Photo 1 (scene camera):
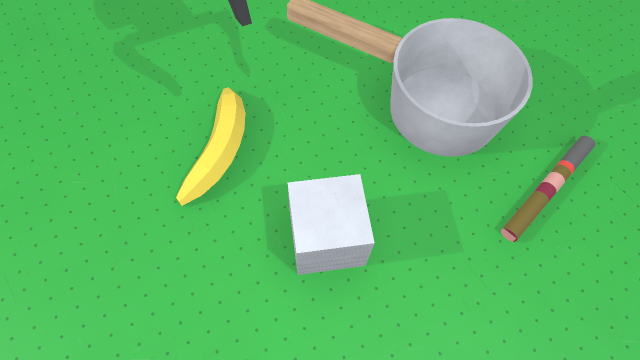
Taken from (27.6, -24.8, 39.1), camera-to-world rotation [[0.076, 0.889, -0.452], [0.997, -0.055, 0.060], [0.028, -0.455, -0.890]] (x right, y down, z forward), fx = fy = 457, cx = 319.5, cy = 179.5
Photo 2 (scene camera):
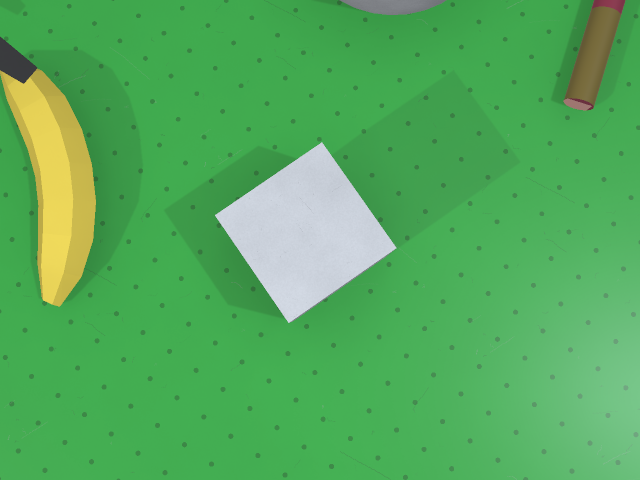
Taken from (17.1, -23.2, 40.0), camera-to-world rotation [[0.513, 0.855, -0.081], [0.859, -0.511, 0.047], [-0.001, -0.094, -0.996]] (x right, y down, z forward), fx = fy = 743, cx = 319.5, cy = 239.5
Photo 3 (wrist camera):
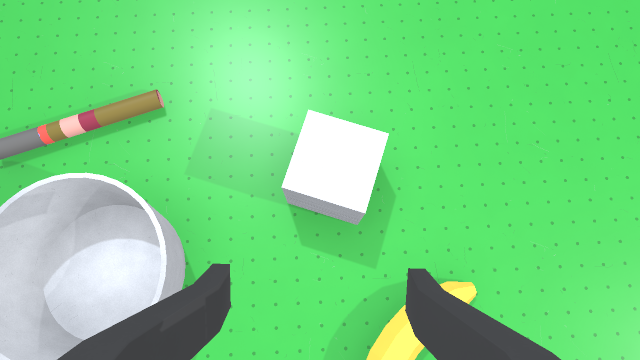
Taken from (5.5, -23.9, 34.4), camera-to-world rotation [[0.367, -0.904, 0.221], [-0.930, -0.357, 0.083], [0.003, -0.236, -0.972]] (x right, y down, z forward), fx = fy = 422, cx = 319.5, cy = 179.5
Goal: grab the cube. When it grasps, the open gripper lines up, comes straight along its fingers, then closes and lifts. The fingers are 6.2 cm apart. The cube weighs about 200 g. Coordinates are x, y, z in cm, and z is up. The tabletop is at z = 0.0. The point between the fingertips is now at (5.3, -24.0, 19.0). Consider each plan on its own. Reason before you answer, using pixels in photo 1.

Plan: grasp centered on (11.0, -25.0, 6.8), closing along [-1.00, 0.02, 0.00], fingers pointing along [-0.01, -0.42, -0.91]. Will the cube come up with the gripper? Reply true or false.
Open fingertips: (289, 145) and (291, 215)
Their height above the table: 6.8 cm
Way in: clear.
Between the pads: nothing. They close 0.5 cm short of it.
Answer: false

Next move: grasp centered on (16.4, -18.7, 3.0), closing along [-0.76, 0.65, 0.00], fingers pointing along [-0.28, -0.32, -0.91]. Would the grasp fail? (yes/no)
Open fingertips: (349, 284) and (391, 226)
Their height above the table: 3.0 cm
Way in: clear.
The fingers overlap it by 1.5 cm from their tips.
They meet a corner or a slope.
That's too steep for friction to hold.
Answer: yes
